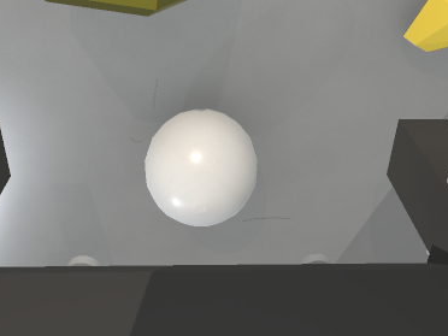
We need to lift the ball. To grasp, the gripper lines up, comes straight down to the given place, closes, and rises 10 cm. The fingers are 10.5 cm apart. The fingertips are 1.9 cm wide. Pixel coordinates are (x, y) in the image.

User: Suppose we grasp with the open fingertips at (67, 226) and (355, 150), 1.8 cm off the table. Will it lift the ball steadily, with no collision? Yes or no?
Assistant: Yes
